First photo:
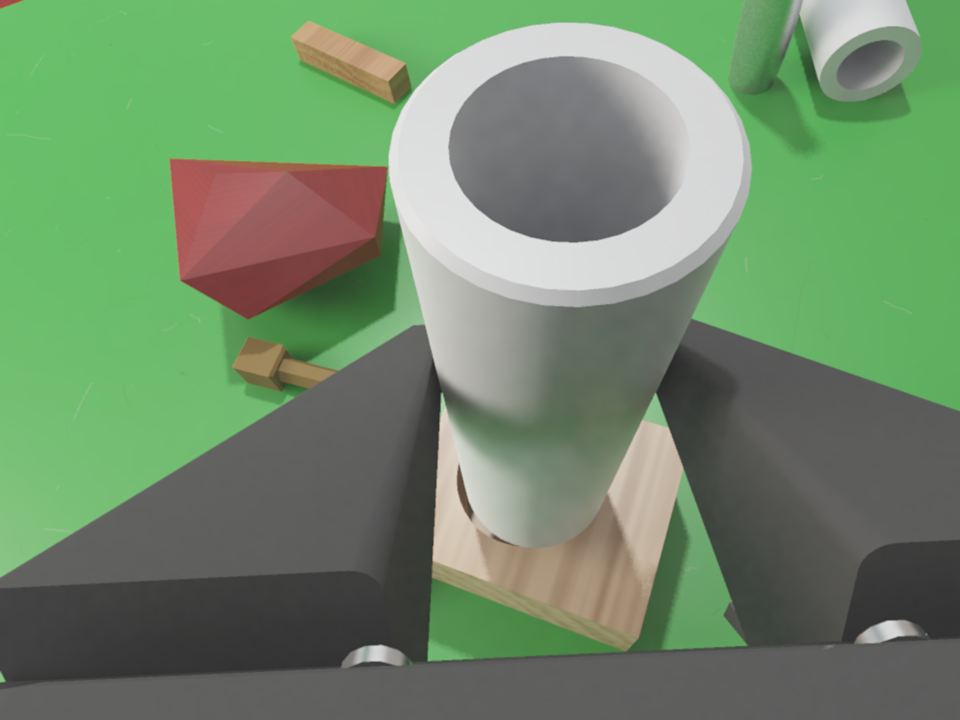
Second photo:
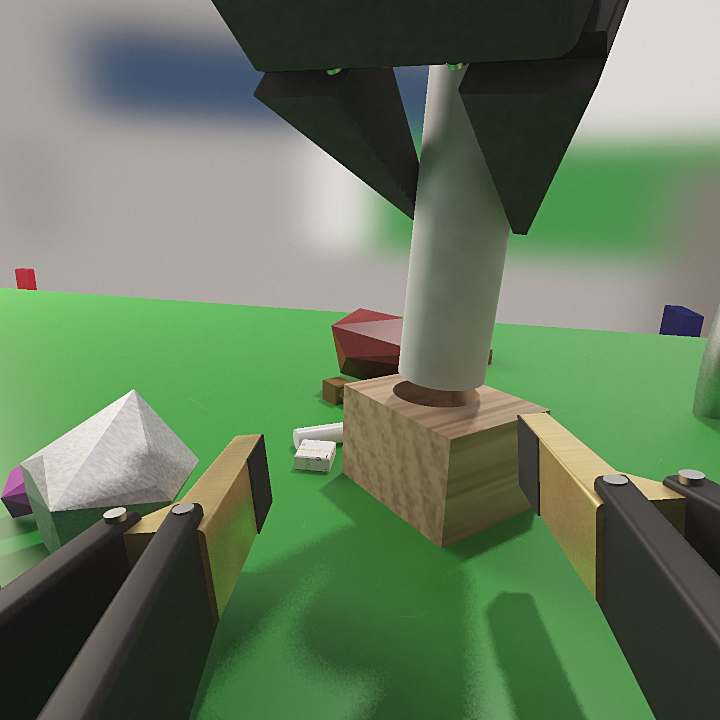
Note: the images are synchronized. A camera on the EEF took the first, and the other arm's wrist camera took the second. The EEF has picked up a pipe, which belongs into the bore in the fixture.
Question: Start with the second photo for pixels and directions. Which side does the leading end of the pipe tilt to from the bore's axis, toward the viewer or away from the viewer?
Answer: Away
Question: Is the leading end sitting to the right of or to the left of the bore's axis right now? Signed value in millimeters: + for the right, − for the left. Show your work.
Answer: Leading end at (441, 374), bore at (435, 391)
Gap along the axis ≈ 8.9 mm
Pushed straight in, it lands at (439, 395)
Its miss has a component of 4.2 px to the right
Scale that way ≈ 2.51 px/mm
Offset = 4.2 / 2.51 = 1.7 mm
Answer: 1.7
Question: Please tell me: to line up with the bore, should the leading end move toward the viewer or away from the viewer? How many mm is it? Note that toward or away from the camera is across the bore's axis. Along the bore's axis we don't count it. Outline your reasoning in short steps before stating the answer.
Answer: The second photo: leading end at (441, 374), bore at (435, 391)
The first photo: leading end at (535, 476), bore at (524, 477)
Let g be the gap along the axis, d the offset away from the second photo's camera, and s the offset to the right in the second photo
s ≈ 1.7 mm
In the second photo it looks 7.2 mm out along the axis: 0.94 g + 0.33 d = 7.2
In the first photo it looks -0.4 mm out along the axis: 0.3 g + 0.92 d + 0.26 s = -0.4
Solving: g = 9.0 mm, d = -3.9 mm
Answer: 3.9 mm away
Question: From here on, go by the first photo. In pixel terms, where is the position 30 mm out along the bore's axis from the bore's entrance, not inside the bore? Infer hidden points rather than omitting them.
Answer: (515, 436)
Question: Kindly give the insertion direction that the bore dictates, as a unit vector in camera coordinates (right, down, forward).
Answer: [0.12, 0.45, 0.89]
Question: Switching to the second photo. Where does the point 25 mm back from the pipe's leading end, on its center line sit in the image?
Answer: (449, 312)
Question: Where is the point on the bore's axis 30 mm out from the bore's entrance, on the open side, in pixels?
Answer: (441, 319)
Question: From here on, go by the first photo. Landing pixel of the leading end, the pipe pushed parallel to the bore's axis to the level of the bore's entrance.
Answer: (536, 487)
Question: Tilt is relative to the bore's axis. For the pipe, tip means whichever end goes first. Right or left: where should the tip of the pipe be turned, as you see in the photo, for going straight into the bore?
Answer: right
